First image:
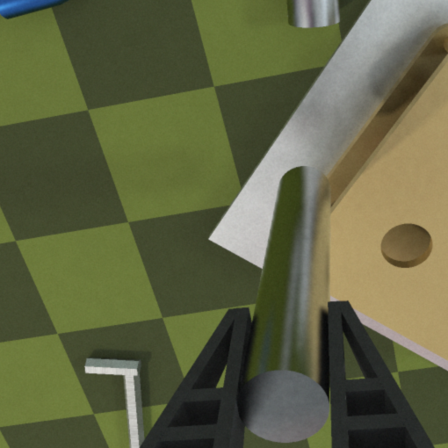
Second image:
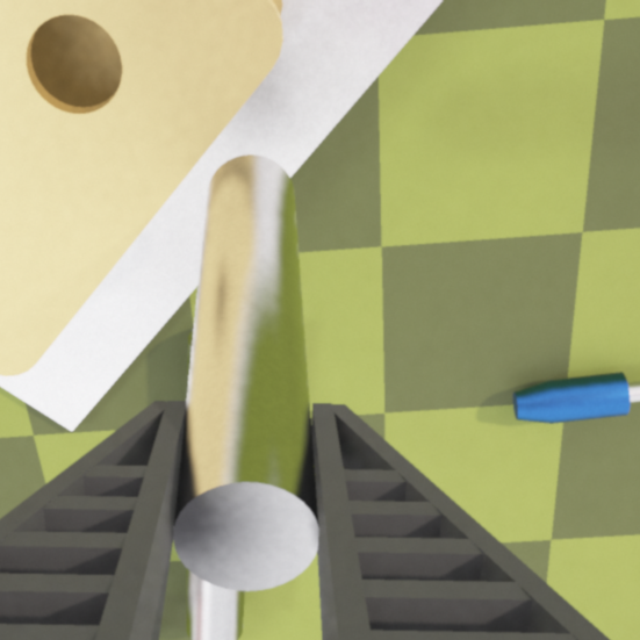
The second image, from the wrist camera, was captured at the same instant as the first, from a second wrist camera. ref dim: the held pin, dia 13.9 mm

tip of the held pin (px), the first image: (304, 190)
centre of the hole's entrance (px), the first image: (406, 246)
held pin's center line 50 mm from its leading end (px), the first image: (294, 296)
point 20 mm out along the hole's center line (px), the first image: (416, 288)
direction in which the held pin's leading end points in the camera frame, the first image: [0.03, -0.40, 0.91]
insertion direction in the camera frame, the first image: [0.01, -0.44, 0.90]
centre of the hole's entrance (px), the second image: (74, 65)
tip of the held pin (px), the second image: (250, 197)
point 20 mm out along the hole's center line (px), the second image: (48, 104)
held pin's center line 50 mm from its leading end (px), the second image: (248, 367)
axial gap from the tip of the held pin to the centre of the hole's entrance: 0.5 mm
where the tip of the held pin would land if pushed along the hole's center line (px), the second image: (251, 196)
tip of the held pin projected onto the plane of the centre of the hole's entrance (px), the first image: (304, 189)
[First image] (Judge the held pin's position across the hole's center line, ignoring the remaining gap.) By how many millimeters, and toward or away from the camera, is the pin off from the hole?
20.5 mm toward the camera.
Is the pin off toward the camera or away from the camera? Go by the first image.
toward the camera
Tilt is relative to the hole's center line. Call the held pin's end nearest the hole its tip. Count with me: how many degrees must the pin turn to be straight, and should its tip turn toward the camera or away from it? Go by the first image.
2.4 degrees, toward the camera.
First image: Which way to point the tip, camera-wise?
Toward the camera.
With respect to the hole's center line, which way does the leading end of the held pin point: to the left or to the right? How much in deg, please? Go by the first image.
right, 0.9°
